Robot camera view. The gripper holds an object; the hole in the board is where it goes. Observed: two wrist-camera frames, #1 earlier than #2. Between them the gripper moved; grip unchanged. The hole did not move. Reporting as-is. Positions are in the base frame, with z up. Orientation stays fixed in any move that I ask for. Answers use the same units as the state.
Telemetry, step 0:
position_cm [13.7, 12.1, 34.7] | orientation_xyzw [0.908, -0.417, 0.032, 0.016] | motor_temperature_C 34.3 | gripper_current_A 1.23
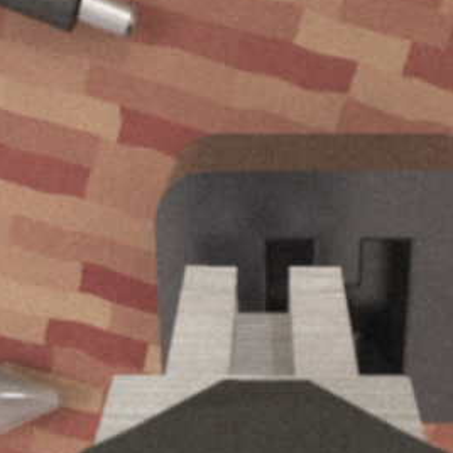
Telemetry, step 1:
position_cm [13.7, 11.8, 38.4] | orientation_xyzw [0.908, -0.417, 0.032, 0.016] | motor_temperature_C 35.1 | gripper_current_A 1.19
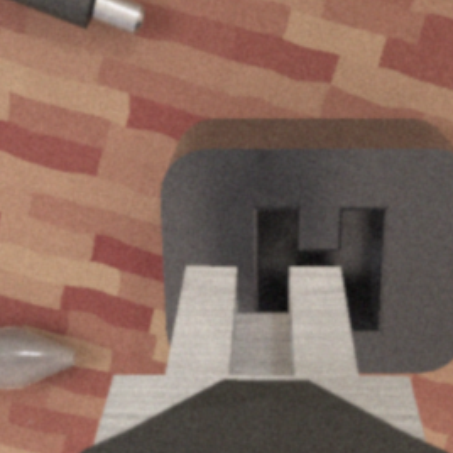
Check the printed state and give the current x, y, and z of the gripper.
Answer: [13.7, 11.8, 38.4]
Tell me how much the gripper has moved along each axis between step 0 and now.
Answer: [0.0, -0.3, 3.7]
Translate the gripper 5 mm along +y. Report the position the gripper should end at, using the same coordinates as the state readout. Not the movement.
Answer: [13.7, 12.3, 38.4]
